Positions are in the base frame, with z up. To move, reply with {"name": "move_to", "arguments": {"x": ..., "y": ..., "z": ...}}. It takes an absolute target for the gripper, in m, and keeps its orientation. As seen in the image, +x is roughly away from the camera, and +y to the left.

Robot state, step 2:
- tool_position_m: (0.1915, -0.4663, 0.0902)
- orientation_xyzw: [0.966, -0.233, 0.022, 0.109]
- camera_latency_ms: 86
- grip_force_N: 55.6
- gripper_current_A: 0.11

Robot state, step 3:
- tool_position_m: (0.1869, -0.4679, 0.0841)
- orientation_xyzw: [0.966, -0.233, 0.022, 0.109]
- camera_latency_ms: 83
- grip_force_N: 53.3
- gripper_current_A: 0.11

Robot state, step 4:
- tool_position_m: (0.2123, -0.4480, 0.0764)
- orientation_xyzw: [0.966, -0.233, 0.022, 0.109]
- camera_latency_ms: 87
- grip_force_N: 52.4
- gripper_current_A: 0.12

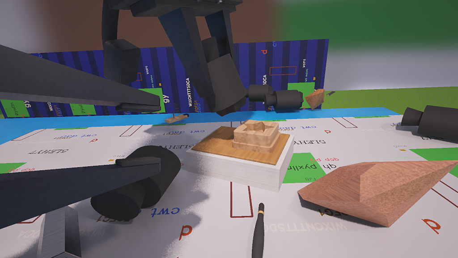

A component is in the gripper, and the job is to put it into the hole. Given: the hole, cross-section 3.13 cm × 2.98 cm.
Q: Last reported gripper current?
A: 0.12 A
